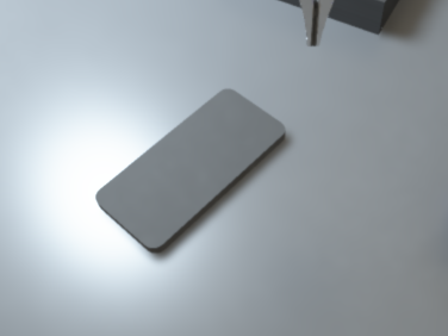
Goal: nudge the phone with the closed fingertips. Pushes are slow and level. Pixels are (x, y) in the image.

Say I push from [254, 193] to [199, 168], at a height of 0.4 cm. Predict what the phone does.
It slides along with almost no turn.
